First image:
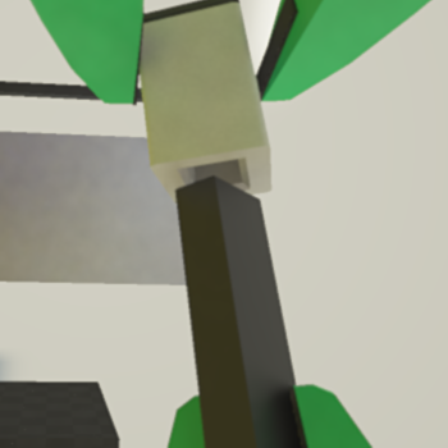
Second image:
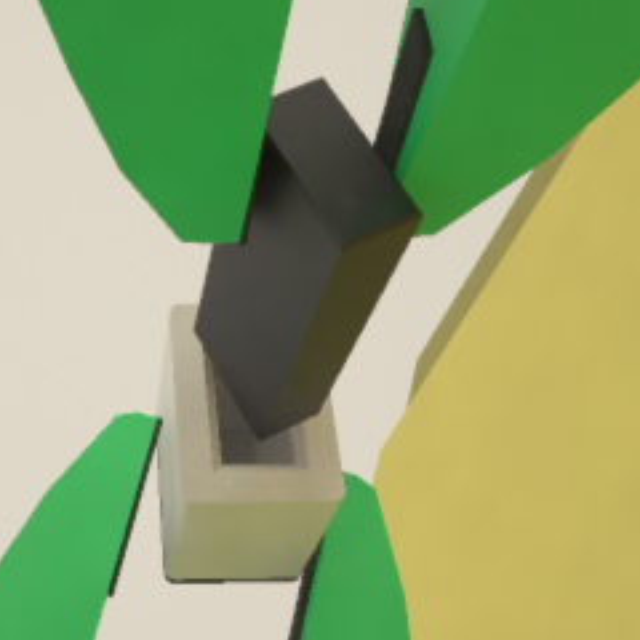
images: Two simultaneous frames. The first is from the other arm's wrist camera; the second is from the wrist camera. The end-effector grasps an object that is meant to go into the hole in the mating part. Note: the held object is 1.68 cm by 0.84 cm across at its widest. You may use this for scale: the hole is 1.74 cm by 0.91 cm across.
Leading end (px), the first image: (218, 192)
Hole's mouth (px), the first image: (216, 180)
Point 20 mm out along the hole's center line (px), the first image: (234, 291)
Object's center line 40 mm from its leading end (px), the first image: (256, 435)
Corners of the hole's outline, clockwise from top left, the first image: (184, 169), (238, 161), (244, 188), (198, 195)
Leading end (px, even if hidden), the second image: (254, 373)
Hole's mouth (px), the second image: (253, 397)
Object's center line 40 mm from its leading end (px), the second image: (318, 194)
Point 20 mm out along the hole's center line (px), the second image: (278, 312)
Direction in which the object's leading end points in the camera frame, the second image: [-0.03, 0.45, 0.89]
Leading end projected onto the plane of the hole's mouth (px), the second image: (252, 379)
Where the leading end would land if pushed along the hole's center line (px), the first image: (217, 183)
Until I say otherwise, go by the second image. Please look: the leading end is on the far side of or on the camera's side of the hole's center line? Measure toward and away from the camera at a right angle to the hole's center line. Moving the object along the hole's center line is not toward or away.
Far side
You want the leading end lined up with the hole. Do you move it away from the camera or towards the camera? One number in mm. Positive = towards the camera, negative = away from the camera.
2.4
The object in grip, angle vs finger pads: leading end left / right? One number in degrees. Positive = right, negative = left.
-2.2
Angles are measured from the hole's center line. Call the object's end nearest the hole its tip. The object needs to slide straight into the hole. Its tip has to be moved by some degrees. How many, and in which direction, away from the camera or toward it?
4.5 degrees, toward the camera.
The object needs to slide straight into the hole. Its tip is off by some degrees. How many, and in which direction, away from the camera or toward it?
4.5 degrees, away from the camera.
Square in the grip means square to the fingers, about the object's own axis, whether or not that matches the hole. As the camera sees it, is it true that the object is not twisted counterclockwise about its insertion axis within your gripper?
No
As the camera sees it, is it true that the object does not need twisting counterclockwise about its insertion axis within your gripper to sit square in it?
Yes
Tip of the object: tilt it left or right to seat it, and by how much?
Right by 1.7°
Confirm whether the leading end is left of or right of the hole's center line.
Left
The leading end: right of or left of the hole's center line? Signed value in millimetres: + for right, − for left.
-0.7
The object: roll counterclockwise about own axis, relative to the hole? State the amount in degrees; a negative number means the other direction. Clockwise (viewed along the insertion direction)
24.9
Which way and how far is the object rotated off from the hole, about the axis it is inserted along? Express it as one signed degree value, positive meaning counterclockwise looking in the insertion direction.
+24.9°
